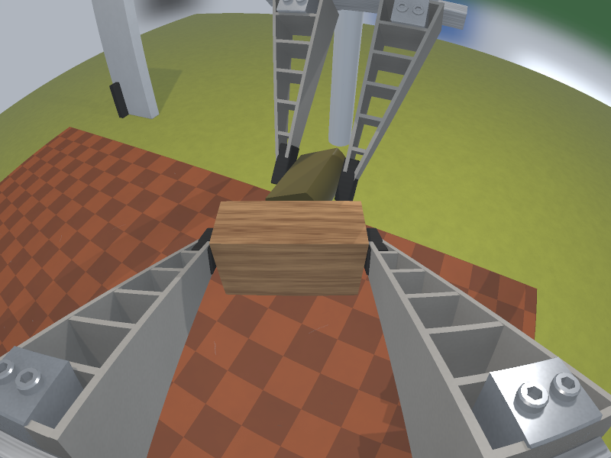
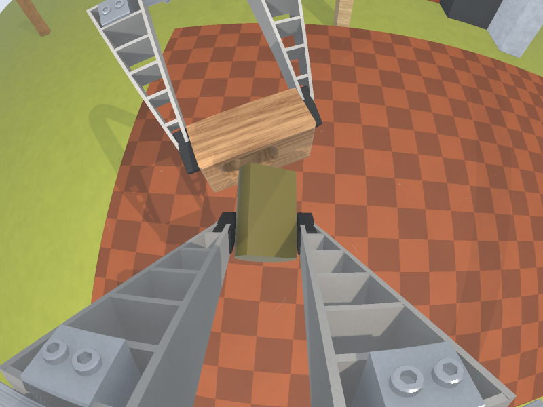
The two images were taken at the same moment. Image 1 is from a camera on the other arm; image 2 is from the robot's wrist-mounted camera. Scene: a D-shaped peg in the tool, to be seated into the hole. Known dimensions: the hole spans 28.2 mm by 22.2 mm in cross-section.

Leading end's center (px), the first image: (292, 209)
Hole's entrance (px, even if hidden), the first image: (304, 222)
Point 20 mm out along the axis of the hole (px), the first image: (304, 193)
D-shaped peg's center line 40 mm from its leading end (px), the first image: (323, 164)
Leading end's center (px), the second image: (267, 173)
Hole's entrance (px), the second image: (250, 163)
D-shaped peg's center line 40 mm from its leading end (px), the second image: (265, 256)
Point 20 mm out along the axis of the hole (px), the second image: (265, 198)
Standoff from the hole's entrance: 8 mm
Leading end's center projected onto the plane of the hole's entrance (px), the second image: (261, 158)
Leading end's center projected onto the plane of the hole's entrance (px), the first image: (291, 222)
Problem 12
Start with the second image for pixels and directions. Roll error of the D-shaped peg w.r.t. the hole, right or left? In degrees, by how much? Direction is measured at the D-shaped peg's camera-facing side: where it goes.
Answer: Right, 25°
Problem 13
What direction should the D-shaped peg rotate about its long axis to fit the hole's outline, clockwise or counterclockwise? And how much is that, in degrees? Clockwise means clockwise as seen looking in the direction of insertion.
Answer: Counterclockwise, 25°
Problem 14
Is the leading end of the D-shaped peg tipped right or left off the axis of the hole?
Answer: Right
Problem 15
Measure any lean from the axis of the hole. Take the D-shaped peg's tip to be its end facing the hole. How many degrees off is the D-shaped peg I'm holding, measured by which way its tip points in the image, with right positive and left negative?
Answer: 23°
